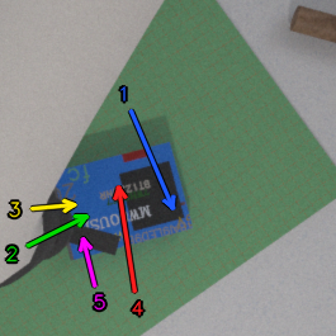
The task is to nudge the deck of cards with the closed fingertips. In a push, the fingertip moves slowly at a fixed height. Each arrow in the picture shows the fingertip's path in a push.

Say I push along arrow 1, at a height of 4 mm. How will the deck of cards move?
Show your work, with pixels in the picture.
The push goes from [131, 111] to [172, 207].
In the picture, it goes mostly down.
The center of mass is at [120, 200].
The push's line passes right of the center of mass.
Pushing down, right of the center of mass, turns it clockwise.
Answer: It slides, and turns clockwise by about 50° (seen from above).
